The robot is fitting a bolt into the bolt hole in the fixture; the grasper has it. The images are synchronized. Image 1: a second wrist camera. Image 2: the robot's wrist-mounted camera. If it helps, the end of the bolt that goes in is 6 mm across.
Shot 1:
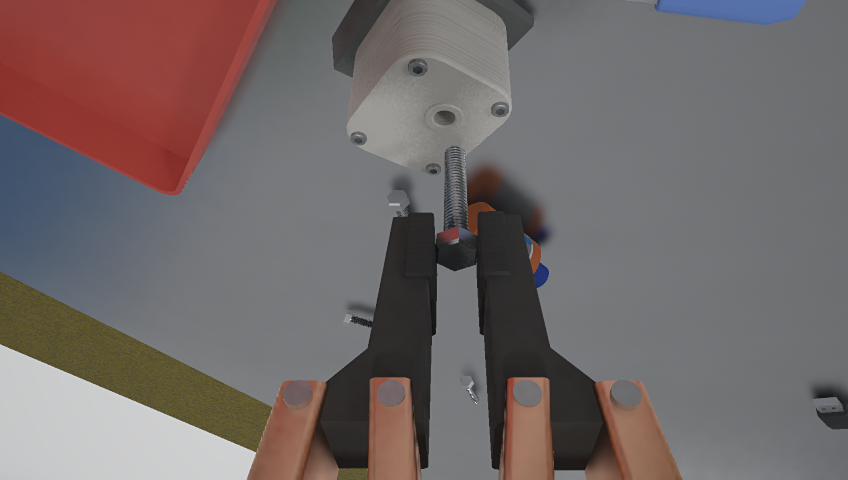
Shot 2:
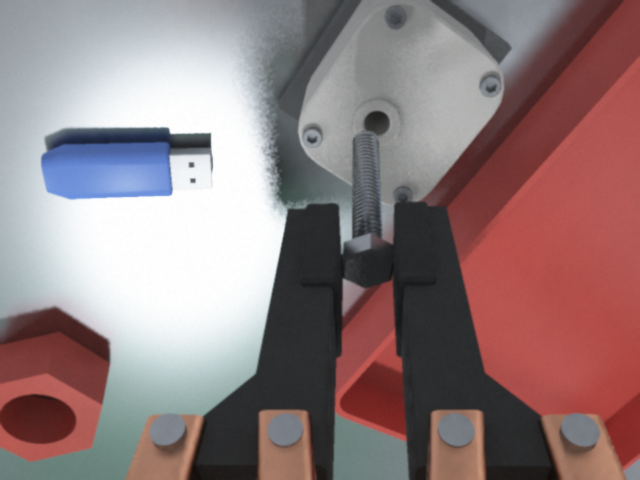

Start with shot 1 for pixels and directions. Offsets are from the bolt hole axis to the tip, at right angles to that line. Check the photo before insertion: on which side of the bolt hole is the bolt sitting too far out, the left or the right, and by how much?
The right, 2.9 mm

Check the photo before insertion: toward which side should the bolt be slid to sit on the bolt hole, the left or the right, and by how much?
The left, 2.9 mm

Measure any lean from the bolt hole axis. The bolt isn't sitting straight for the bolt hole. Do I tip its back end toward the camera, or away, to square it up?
Away

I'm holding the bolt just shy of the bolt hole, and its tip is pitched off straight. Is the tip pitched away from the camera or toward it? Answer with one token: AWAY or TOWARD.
AWAY

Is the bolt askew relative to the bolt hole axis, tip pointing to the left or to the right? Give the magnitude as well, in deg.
0°
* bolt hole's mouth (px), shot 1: [444, 119]
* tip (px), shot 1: [454, 153]
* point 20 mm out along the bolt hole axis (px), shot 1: [443, 175]
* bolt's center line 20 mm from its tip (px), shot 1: [455, 199]
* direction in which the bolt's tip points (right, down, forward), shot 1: [0.03, -0.70, 0.72]
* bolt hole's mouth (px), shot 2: [377, 124]
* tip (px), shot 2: [365, 140]
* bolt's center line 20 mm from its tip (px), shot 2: [366, 199]
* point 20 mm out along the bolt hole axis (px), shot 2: [379, 152]
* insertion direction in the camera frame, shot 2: [0.04, -0.46, 0.89]
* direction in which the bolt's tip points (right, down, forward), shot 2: [0.03, -0.70, 0.72]
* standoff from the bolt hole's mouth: 12.3 mm
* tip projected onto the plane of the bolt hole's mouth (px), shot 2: [364, 123]
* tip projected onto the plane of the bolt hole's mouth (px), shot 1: [454, 119]
